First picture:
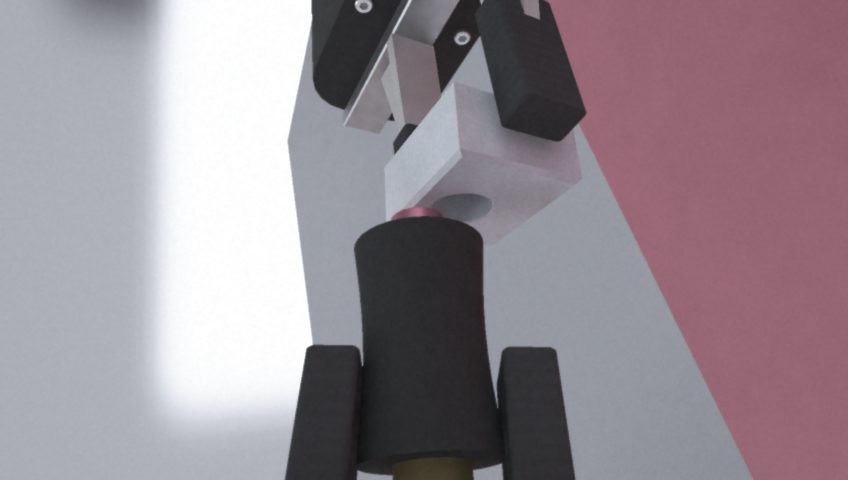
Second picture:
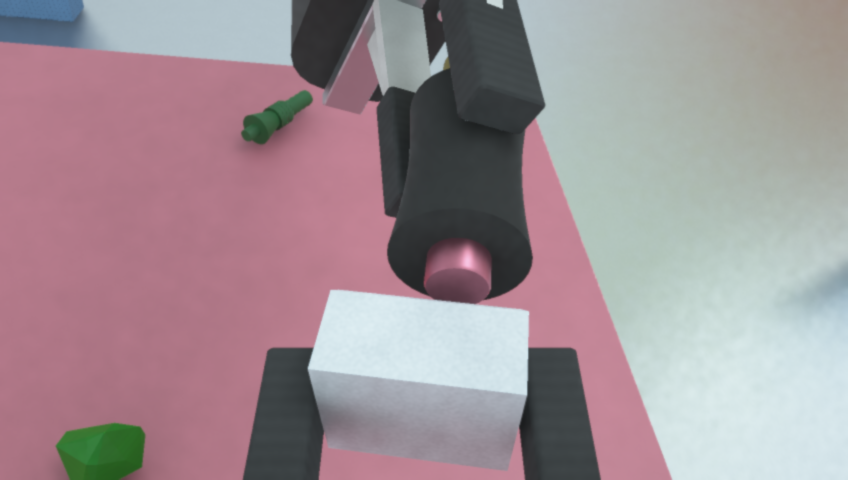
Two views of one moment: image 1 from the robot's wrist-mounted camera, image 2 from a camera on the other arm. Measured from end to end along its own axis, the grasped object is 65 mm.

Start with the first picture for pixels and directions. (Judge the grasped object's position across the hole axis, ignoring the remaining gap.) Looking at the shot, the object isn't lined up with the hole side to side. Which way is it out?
Left
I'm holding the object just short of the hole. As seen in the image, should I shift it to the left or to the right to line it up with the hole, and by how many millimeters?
To the right, 9 mm
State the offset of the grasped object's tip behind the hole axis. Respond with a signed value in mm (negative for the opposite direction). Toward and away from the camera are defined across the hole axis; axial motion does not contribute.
-3
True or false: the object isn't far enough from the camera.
True
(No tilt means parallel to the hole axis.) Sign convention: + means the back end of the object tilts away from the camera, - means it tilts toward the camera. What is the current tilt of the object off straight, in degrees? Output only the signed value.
-3
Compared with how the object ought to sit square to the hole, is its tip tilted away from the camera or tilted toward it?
Away from the camera
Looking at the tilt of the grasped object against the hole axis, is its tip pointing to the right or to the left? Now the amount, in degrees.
1° left
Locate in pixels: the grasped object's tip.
[417, 220]
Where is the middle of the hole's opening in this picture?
[461, 209]
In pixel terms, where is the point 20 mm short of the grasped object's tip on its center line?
[422, 312]
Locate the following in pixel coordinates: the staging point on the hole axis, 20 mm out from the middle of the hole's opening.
[469, 299]
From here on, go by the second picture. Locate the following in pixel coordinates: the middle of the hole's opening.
[440, 334]
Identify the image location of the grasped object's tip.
[457, 288]
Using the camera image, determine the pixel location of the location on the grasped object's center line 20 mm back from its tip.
[462, 204]
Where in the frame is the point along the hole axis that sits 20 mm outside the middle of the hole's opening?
[452, 249]
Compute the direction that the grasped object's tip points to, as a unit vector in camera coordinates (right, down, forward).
[-0.09, 0.75, -0.66]
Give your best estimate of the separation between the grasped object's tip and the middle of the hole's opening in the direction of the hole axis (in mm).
3
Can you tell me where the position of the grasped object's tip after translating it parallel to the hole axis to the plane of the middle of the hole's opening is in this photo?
[455, 303]
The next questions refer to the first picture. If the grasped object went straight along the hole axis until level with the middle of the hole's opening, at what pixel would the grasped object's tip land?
[416, 206]
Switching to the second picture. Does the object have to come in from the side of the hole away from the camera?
No
